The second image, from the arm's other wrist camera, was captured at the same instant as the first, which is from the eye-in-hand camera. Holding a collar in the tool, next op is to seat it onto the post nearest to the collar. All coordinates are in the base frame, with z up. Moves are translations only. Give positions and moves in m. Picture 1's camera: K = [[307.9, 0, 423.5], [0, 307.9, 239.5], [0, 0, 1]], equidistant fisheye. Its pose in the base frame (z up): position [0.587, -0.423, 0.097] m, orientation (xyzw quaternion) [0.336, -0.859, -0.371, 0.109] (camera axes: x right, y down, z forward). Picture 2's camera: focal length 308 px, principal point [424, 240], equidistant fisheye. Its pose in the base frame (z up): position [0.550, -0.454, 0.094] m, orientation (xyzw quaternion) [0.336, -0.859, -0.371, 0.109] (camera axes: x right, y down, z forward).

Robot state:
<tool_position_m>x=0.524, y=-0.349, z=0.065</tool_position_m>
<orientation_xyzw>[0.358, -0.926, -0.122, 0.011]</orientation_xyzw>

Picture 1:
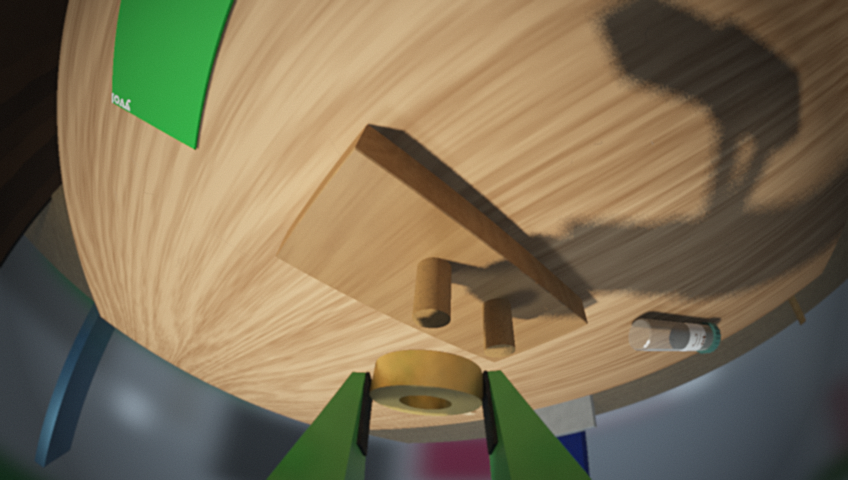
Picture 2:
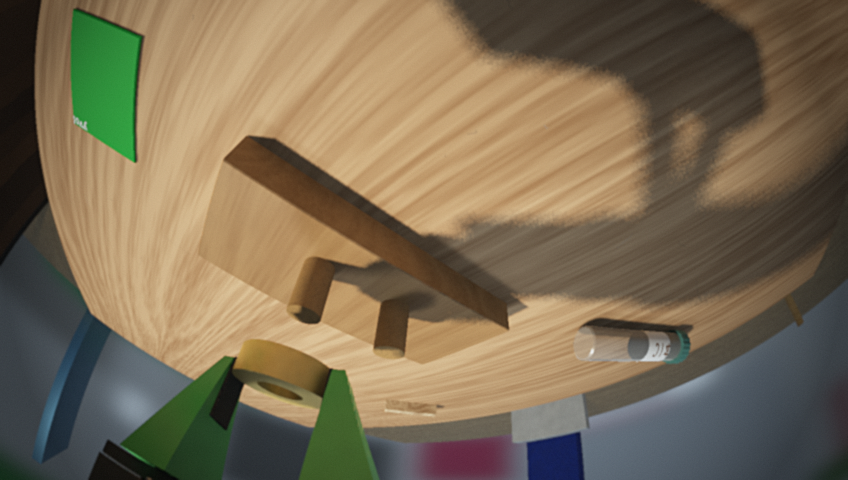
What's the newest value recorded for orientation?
[0.358, -0.926, -0.122, 0.011]
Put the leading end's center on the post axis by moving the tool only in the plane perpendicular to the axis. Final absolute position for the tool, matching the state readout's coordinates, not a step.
x=0.524, y=-0.349, z=0.065
